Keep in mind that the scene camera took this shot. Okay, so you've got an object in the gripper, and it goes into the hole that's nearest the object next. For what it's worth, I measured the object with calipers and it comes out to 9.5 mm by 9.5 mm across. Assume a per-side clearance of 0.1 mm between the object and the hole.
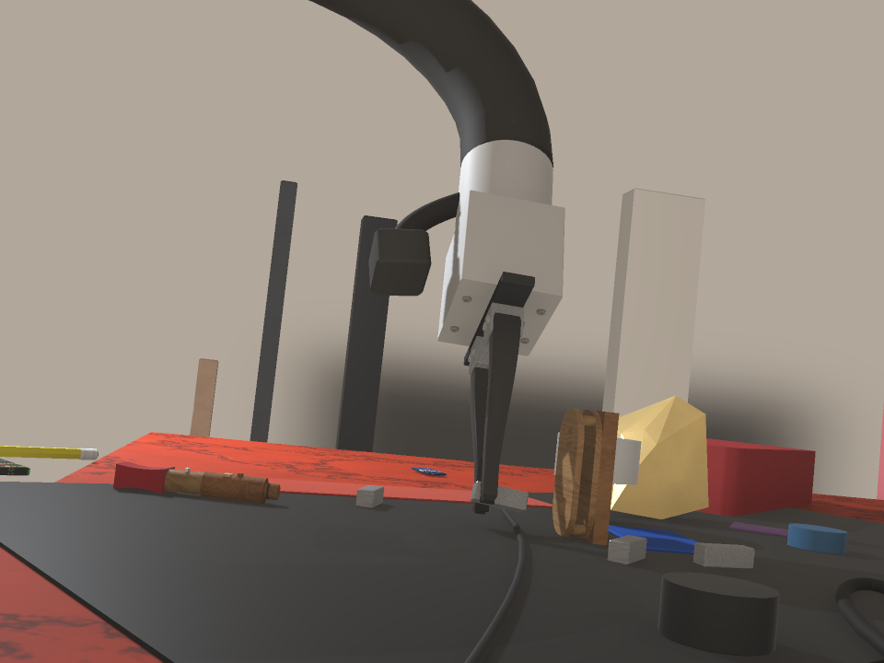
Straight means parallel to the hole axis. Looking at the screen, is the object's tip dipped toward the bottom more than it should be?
Yes
